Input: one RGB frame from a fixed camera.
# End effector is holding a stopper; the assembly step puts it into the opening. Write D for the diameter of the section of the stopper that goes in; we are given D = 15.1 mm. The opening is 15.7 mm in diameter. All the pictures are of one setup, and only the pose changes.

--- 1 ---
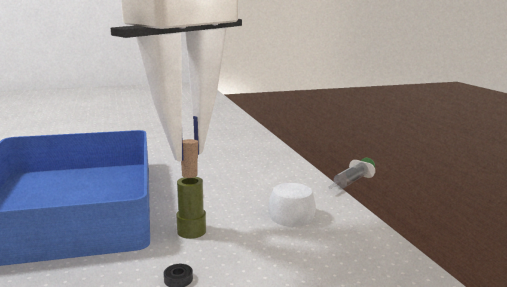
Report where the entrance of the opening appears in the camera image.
(189, 181)
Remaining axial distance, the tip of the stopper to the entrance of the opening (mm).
6 mm

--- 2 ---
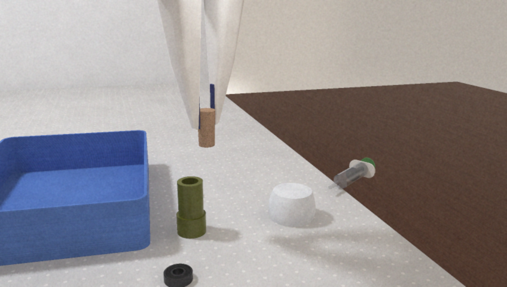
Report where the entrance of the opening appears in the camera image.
(189, 181)
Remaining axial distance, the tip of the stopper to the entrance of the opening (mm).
36 mm

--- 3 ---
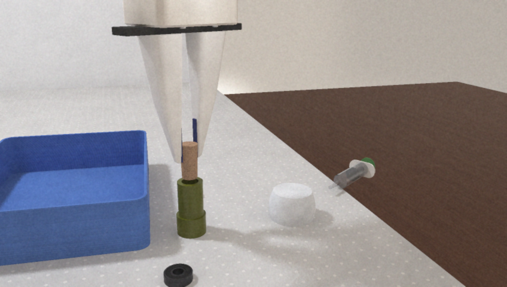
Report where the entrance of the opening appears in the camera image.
(189, 181)
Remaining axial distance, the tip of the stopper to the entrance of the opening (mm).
4 mm

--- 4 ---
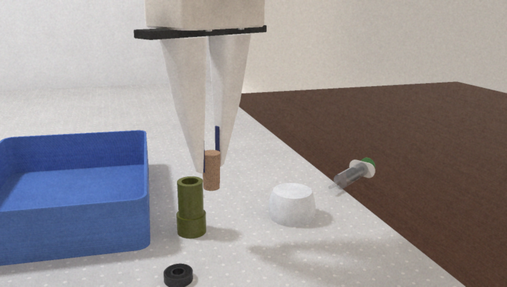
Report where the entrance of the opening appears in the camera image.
(189, 181)
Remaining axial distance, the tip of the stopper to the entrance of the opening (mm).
3 mm

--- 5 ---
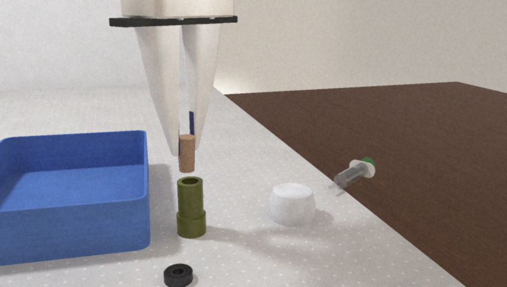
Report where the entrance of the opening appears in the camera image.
(189, 181)
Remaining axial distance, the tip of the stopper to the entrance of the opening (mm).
10 mm
